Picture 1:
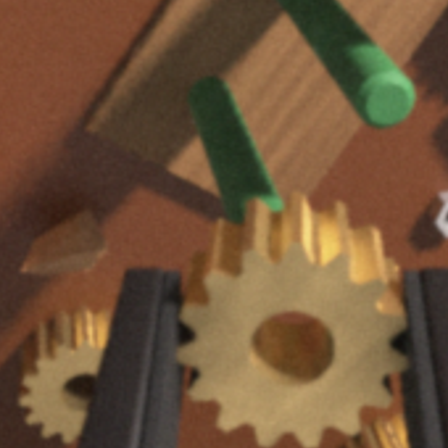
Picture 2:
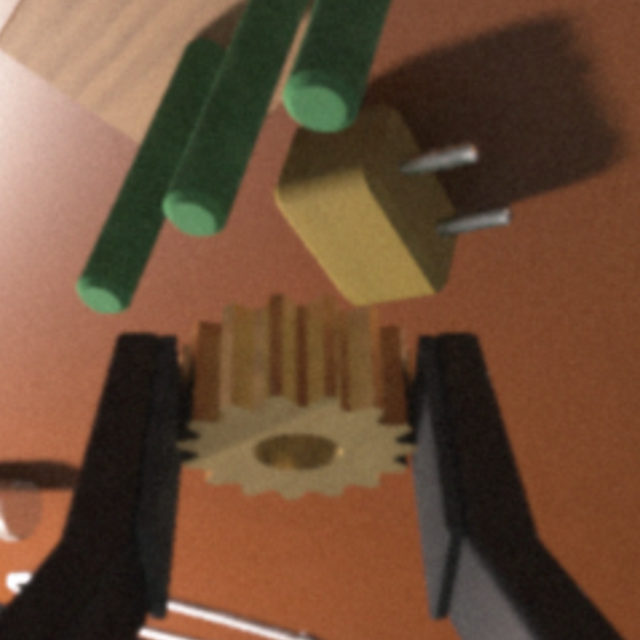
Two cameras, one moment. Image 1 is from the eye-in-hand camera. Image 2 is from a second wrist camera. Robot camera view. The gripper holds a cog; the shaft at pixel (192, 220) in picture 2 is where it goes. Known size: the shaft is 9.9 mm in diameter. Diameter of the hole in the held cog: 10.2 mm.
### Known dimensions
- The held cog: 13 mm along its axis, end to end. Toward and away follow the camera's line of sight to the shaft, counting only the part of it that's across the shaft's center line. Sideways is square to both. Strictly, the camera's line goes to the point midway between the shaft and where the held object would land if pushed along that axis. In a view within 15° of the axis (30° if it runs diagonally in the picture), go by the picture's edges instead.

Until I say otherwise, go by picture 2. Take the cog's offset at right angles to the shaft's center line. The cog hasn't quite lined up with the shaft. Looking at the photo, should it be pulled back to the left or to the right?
It should be pulled back to the left.

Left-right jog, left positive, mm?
19.1 mm

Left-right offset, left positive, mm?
-19.1 mm

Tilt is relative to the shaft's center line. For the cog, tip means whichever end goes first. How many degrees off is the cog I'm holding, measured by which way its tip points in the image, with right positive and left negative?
-14°

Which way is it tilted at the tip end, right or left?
left

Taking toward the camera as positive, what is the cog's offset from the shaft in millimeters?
16.5 mm

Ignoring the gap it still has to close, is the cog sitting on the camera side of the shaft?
Yes
